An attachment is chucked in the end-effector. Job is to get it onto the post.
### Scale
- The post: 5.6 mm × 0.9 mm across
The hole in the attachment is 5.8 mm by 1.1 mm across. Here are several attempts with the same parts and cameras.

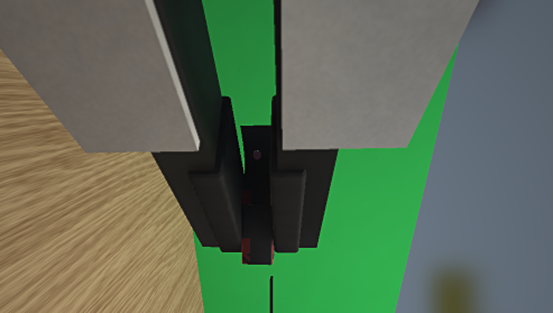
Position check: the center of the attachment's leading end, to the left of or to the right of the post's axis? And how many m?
0.0041 m left
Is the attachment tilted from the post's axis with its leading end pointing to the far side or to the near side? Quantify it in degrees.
0°
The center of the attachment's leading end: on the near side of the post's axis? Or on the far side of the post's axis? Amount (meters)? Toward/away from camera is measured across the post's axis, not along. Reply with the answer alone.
0.0003 m to the far side
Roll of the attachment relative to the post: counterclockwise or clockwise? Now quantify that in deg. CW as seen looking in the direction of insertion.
0°
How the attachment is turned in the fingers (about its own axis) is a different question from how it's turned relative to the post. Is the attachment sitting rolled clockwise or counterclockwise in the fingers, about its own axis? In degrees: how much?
0°
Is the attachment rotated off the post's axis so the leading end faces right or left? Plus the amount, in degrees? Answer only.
1° left
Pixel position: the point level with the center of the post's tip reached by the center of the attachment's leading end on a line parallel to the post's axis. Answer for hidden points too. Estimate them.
(259, 277)

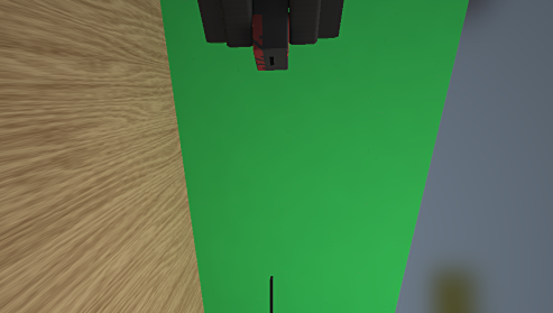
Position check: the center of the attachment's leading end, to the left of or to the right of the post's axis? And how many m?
0.0000 m
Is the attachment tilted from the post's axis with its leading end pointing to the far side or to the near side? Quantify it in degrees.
0°
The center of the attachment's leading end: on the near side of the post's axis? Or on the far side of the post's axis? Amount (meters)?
0.0000 m
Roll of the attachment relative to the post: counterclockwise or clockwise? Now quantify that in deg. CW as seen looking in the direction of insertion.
0°
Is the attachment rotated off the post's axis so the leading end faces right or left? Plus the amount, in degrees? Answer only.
0°
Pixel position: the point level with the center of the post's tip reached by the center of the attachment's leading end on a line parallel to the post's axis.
(271, 277)

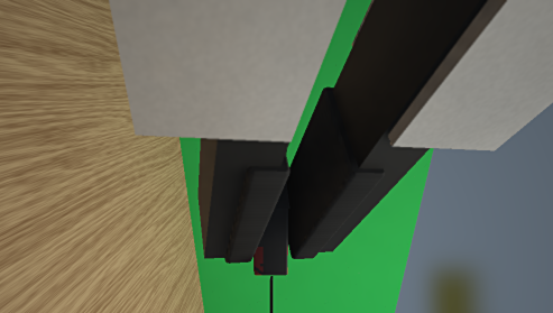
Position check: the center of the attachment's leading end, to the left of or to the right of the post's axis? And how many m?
0.0004 m left
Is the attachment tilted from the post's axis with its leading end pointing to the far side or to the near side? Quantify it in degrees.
1° to the far side
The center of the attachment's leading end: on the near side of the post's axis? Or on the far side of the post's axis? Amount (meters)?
0.0092 m to the near side
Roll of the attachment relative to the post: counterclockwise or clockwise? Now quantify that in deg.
4° counterclockwise
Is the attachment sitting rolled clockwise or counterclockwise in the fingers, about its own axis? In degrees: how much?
16° clockwise
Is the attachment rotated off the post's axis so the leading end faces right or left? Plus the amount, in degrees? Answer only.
0°
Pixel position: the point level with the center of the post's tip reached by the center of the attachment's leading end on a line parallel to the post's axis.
(270, 285)

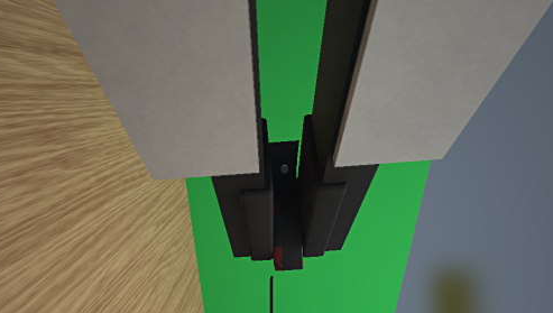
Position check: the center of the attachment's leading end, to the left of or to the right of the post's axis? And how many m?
0.0053 m right
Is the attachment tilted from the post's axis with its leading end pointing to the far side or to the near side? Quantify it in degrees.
0°
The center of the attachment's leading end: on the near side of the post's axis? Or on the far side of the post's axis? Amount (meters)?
0.0063 m to the far side
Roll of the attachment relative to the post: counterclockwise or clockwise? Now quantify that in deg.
5° counterclockwise
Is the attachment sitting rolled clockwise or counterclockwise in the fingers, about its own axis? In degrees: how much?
0°
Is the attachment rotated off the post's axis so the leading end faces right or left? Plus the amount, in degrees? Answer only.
4° right
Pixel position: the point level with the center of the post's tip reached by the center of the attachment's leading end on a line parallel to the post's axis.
(287, 273)

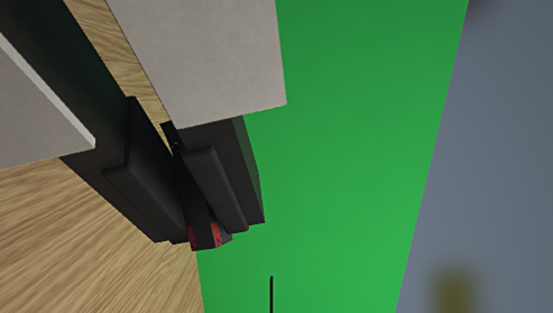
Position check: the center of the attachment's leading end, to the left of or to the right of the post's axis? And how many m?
0.0190 m left
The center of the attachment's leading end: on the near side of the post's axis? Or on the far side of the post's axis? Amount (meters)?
0.0072 m to the far side
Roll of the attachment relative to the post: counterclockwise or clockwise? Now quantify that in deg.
14° clockwise
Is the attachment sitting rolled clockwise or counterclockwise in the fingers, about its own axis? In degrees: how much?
14° clockwise
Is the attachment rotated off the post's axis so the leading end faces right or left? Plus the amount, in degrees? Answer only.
10° right
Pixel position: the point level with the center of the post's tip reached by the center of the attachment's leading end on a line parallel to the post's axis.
(214, 273)
